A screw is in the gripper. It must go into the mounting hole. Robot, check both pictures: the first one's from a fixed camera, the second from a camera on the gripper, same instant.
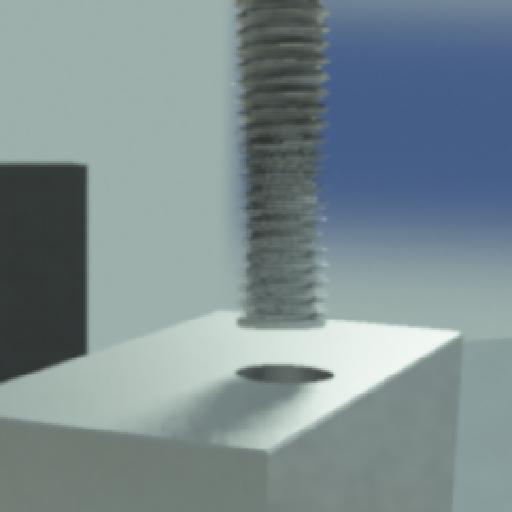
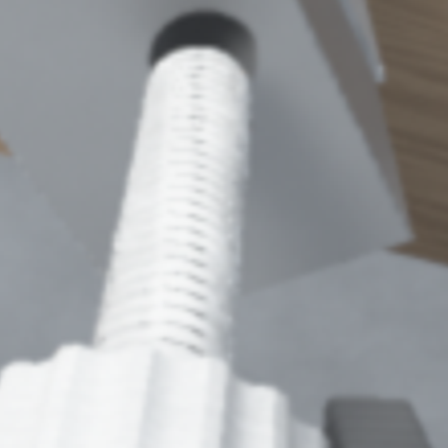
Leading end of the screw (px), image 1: (281, 327)
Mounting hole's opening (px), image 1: (285, 373)
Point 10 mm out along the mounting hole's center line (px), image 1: (287, 315)
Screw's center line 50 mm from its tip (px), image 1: (281, 20)
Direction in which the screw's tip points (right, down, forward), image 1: [0.00, 0.99, 0.16]
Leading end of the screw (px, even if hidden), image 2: (200, 91)
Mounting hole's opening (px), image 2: (203, 58)
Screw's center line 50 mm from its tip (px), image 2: (165, 328)
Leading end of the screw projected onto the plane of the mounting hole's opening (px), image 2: (200, 62)
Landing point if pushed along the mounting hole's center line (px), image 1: (279, 373)

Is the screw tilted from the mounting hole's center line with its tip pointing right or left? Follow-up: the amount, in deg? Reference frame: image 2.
Right, 5°

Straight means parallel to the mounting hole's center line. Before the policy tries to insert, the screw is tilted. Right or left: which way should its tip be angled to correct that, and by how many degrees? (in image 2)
Left, 5 degrees

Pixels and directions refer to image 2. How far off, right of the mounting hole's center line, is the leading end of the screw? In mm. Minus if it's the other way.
-0.6

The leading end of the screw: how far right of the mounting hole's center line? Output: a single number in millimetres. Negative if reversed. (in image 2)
-0.6

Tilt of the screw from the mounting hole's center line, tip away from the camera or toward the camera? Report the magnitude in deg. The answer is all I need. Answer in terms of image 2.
Away, 3°

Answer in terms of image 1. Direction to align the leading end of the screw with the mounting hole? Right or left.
Right
